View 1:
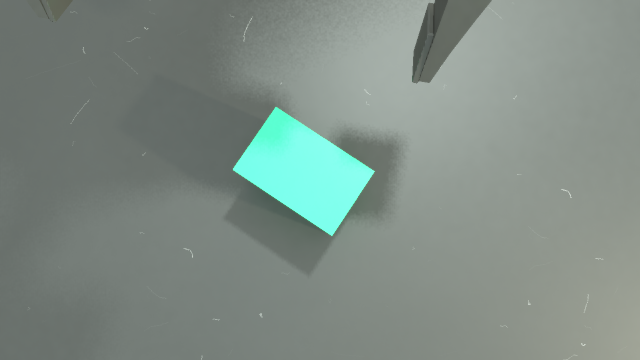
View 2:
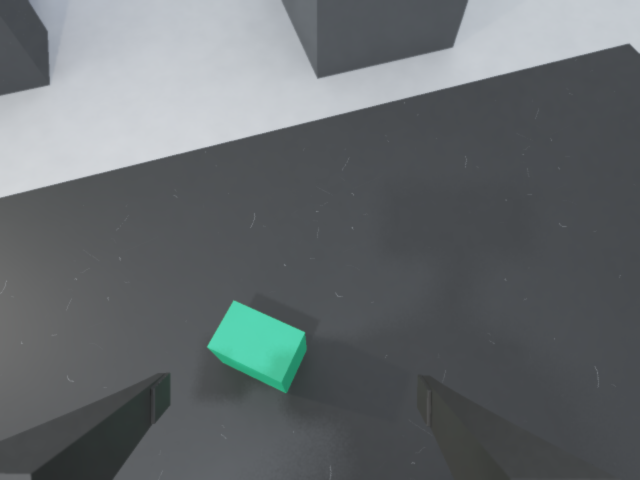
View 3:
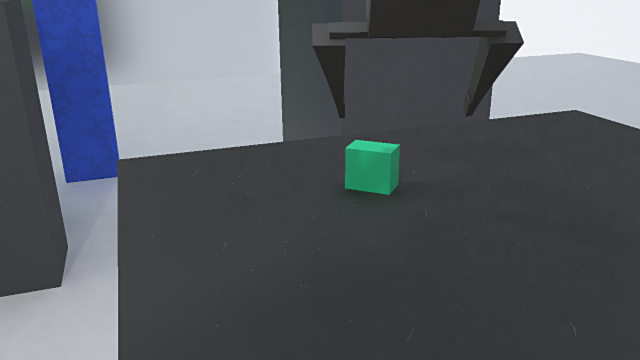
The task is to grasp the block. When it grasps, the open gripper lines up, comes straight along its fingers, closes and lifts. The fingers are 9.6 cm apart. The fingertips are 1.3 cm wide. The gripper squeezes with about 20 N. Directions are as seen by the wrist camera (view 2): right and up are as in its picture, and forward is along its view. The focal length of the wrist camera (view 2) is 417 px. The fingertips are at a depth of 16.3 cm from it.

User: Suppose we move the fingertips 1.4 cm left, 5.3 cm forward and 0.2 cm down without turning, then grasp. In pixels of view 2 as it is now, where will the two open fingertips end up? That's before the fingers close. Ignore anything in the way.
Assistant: (179, 355) and (365, 356)

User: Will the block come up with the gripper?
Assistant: Yes.

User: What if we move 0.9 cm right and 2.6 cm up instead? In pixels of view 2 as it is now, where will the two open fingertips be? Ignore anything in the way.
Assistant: (193, 321) and (439, 323)

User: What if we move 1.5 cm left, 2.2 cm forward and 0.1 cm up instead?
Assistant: (154, 368) and (371, 370)

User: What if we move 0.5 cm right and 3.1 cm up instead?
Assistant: (183, 310) and (429, 312)

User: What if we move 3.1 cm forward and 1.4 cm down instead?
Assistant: (194, 395) and (401, 397)

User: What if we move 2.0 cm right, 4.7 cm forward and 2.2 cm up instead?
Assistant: (243, 311) and (434, 312)

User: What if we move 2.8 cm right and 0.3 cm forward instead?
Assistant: (244, 386) and (486, 388)

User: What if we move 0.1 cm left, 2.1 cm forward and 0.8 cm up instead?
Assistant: (186, 353) and (404, 354)
